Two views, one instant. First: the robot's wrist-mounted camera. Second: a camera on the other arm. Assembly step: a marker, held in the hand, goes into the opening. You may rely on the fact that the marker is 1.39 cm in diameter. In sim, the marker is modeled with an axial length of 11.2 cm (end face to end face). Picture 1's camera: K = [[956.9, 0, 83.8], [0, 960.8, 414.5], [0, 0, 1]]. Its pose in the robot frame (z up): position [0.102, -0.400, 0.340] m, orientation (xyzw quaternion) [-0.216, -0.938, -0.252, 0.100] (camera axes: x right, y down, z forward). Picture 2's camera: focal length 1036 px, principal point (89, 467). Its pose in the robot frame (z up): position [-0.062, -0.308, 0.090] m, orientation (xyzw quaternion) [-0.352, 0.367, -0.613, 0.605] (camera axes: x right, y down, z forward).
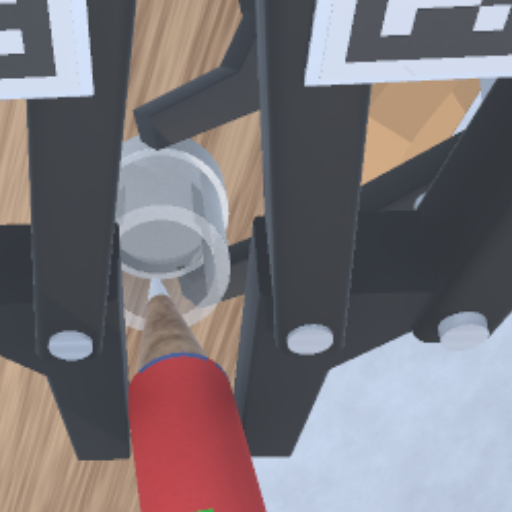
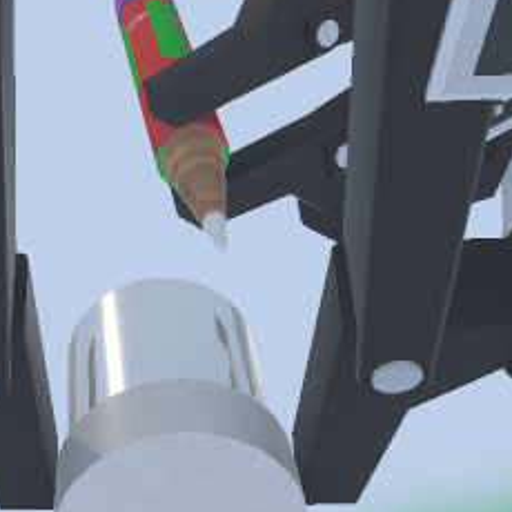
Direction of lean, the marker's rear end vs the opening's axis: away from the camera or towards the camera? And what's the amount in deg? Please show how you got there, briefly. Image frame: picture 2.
Leading end at (222, 247)
50 mm back along its center line: (178, 113)
If it were straight, that would be at (194, 132)
The difference has a component of 21.7 px towards the camera
At about 4.83 px/mm, that's 21.7 / 4.83 = 4.5 mm
Its rear end leans asin(4.5 / 50) = 5° that way, so its leading end points away from the camera
Answer: 5° towards
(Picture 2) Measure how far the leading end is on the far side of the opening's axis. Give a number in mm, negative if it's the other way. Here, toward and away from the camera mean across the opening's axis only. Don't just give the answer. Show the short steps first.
Picture 2: leading end at (222, 247), opening at (160, 359)
Picture 1: leading end at (155, 281), opening at (159, 271)
Let g be the gap along the axis, d the offset away from picture 2's camera, and s the offset to the right in picture 2
s ≈ 12.4 mm
In picture 2 it looks 17.0 mm out along the axis: 0.55 g - 0.83 d + 0.06 s = 17.0
In picture 1 it looks -0.8 mm across the axis (right is positive): -1.0 d - 0.07 s = -0.8
Solving: g = 29.5 mm, d = -0.1 mm
Answer: -0.1
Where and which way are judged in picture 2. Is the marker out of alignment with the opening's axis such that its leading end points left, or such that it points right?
right
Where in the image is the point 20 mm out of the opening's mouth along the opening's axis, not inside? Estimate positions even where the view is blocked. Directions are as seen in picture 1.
(160, 322)
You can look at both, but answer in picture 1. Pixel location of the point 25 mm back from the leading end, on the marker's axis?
(173, 368)
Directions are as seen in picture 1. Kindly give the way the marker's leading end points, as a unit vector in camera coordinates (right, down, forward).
[-0.04, -0.59, 0.80]
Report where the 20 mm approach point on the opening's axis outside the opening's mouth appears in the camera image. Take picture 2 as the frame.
(151, 290)
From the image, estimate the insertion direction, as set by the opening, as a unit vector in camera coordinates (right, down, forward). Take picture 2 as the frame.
[0.01, 0.63, -0.77]
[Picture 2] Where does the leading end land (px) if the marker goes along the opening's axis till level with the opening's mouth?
(245, 342)
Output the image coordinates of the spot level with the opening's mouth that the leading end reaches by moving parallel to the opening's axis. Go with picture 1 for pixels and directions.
(154, 210)
